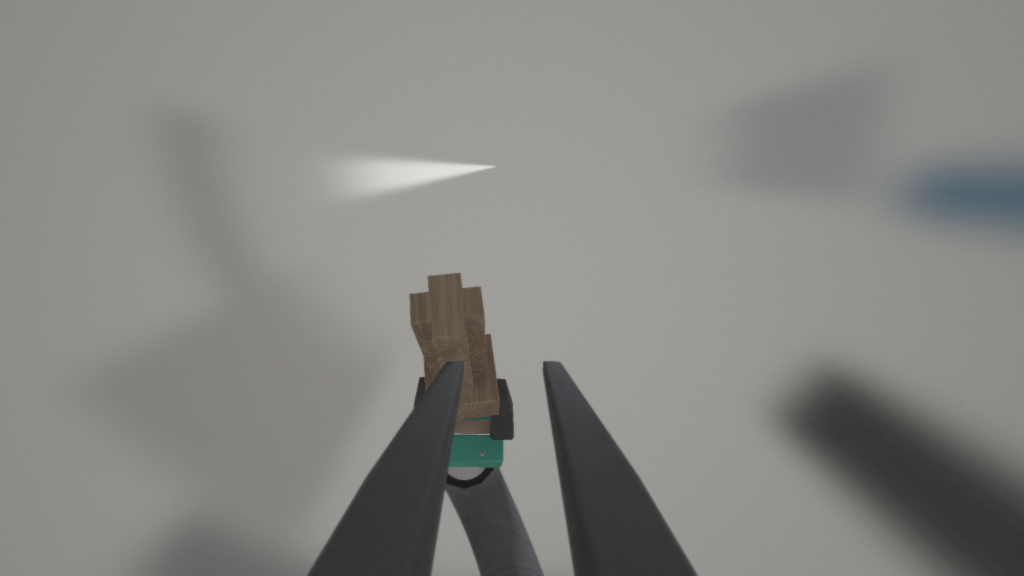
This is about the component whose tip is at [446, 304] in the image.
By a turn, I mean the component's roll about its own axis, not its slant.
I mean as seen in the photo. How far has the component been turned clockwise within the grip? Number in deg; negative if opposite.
-8
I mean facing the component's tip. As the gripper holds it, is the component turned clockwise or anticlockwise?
Anticlockwise
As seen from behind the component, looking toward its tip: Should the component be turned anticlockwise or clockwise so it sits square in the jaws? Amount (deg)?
Anticlockwise, 8°
